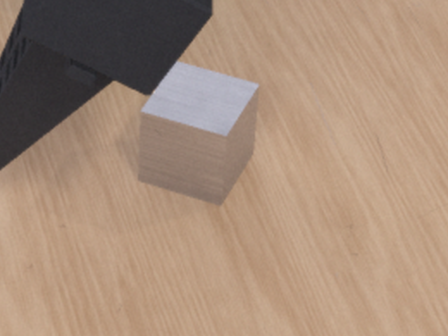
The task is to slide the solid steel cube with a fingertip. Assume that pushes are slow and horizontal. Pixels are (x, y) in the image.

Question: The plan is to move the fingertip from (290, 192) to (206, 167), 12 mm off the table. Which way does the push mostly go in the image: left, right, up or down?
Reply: left

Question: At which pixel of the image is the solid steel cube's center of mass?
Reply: (198, 133)

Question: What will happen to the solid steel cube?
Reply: It slides, and turns clockwise by about 20° (seen from above).
